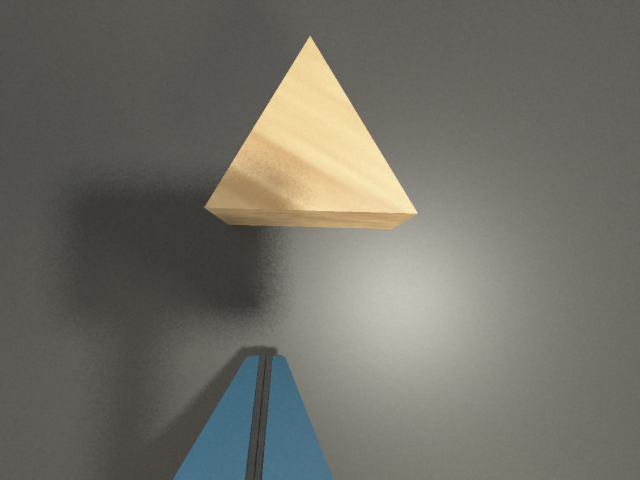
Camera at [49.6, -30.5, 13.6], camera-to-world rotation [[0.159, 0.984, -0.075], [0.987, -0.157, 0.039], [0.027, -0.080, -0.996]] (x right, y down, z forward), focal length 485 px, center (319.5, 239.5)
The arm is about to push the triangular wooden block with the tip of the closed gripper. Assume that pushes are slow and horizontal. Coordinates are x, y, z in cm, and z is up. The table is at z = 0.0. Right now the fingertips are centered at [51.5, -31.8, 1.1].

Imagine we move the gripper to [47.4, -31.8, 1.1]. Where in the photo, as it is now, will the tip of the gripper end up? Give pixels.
[245, 200]

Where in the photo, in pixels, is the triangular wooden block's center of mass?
[310, 168]

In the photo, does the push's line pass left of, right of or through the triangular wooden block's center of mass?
Left of it

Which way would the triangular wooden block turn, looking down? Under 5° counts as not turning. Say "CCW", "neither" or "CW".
CW

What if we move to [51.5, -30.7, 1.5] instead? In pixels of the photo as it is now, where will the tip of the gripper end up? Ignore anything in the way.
[311, 356]
